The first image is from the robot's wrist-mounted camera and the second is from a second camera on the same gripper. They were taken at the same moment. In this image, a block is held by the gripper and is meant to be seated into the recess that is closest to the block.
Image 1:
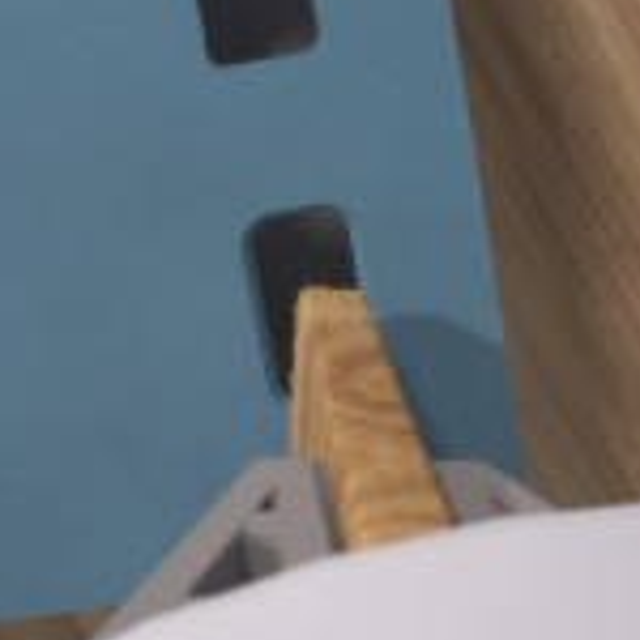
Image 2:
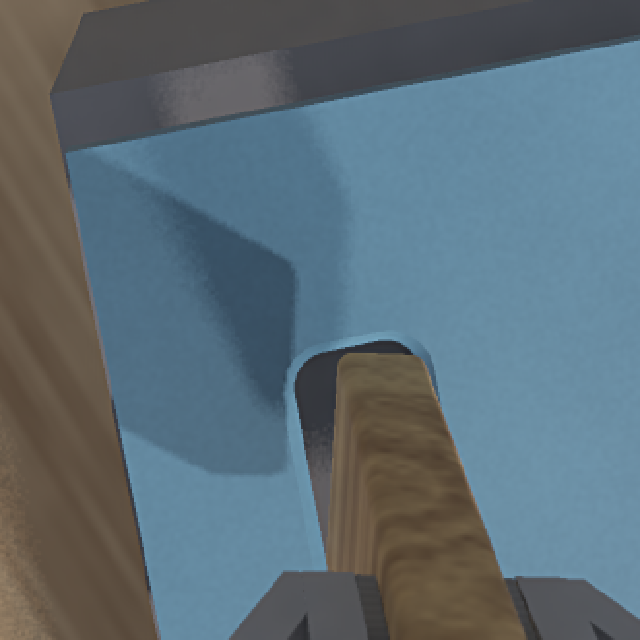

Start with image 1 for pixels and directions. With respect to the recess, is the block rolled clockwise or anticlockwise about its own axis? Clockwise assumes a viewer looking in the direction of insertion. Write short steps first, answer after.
Across its tip, its midline runs from (298, 368) to (354, 370)
Matched to the recess, that would run from (299, 374) to (354, 363)
So it's rolled about 14° clockwise
Answer: Clockwise

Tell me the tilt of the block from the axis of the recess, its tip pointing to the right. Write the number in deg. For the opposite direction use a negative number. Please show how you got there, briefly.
Tip at (326, 369)
30 mm back along its center line: (358, 489)
If it were straight, that would be at (353, 491)
The difference has a component of 5.5 px to the right
At about 11.55 px/mm, that's 5.5 / 11.55 = 0.5 mm
Its rear end leans asin(0.5 / 30) = 1° that way, so its tip points to the left
Answer: -1

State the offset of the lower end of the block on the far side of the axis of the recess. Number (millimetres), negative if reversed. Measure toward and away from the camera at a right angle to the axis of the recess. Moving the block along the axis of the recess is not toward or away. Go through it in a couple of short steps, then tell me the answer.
Image 1: tip at (326, 369), recess at (314, 313)
Image 2: tip at (375, 462), recess at (375, 475)
Let g be the gap along the axis, d the offset away from image 1's camera, and s the offset to the right in image 1
s ≈ 0.0 mm
In image 1 it looks 6.2 mm out along the axis: 0.33 g + 0.94 d = 6.2
In image 2 it looks -1.0 mm out along the axis: 0.38 g - 0.92 d - 0.06 s = -1.0
Solving: g = 7.2 mm, d = 4.1 mm
Answer: 4.1
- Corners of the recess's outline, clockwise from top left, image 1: (246, 227), (345, 208), (379, 394), (283, 412)
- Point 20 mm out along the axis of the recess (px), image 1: (328, 378)
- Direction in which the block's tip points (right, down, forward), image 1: [-0.07, -0.07, 0.99]
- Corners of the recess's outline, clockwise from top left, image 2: (288, 363), (415, 337), (460, 585), (335, 613)
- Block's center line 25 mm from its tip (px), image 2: (409, 603)
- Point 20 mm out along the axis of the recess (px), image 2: (404, 579)
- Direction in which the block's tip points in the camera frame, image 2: [-0.07, -0.07, 0.99]
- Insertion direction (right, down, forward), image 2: [-0.09, -0.07, 0.99]
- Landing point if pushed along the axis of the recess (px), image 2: (366, 430)
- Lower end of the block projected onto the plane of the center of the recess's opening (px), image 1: (321, 346)

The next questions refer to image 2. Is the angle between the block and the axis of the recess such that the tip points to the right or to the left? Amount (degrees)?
Right, 1 degree
